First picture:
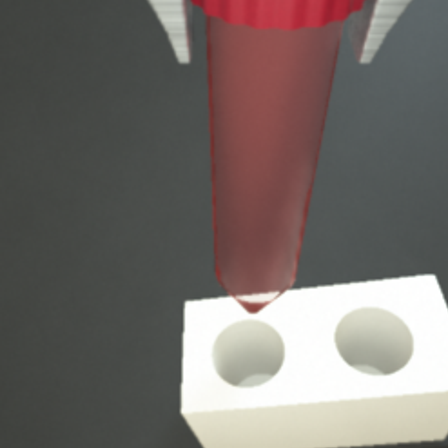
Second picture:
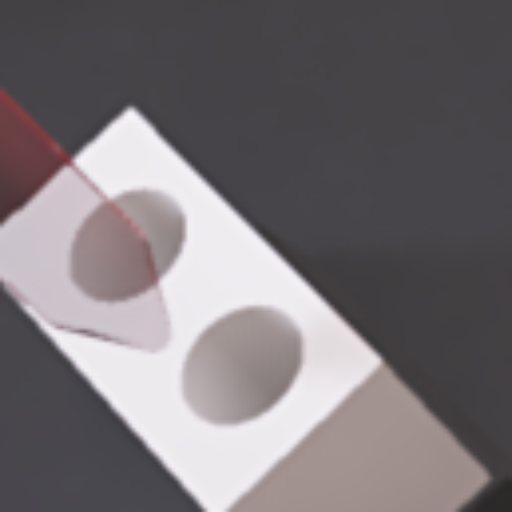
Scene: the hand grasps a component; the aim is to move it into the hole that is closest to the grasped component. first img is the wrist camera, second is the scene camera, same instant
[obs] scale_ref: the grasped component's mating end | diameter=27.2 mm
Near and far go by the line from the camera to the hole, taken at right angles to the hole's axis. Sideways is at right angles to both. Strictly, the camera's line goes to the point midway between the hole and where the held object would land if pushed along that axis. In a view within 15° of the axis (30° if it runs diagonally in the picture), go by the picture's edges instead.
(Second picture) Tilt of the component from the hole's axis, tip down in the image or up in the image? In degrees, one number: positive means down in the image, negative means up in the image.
0
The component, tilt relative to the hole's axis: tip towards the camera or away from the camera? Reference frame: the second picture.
towards
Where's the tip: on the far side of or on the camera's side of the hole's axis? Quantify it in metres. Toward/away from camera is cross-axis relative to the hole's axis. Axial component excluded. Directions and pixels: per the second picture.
far side, 0.0049 m
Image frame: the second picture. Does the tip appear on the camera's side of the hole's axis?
no
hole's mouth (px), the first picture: (247, 351)
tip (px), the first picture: (252, 306)
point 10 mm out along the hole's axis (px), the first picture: (244, 339)
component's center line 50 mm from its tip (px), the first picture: (259, 215)
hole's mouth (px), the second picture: (242, 364)
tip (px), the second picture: (159, 339)
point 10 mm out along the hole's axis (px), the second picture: (220, 343)
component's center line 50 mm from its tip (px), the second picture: (20, 205)
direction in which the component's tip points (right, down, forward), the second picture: [0.39, 0.54, 0.75]
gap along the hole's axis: 0.0190 m
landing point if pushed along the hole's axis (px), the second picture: (202, 380)
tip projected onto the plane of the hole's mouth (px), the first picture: (257, 331)
